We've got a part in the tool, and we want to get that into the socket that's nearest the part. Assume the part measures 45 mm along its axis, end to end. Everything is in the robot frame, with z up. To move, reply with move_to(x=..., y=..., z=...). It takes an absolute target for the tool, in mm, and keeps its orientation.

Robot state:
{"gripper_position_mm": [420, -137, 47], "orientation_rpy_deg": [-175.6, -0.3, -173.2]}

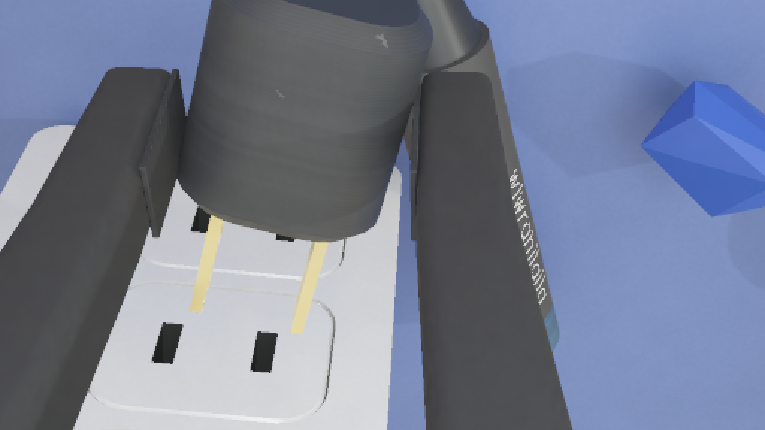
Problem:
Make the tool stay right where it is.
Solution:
move_to(x=420, y=-137, z=47)
